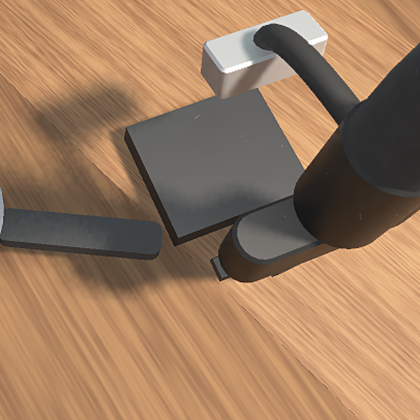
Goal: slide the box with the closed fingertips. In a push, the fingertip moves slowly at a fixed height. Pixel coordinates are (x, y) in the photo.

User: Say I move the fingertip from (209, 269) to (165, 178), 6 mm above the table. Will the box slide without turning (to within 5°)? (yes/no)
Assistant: no
